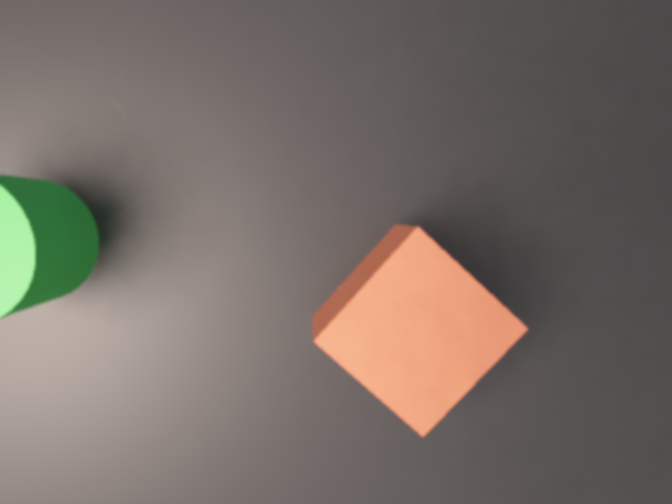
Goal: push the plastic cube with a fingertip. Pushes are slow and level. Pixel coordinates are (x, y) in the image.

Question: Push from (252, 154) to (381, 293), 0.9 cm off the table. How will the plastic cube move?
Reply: It slides along with almost no turn.
